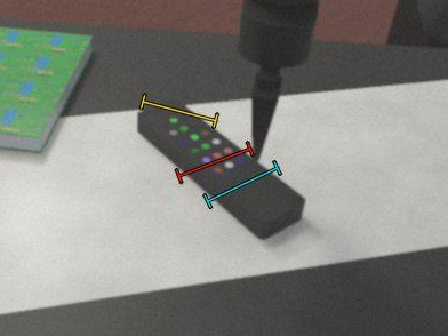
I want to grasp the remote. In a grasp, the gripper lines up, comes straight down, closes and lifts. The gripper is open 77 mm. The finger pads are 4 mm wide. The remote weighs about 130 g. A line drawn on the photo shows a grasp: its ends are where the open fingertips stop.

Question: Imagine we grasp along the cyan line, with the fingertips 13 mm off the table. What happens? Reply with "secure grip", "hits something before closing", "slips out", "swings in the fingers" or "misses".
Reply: secure grip
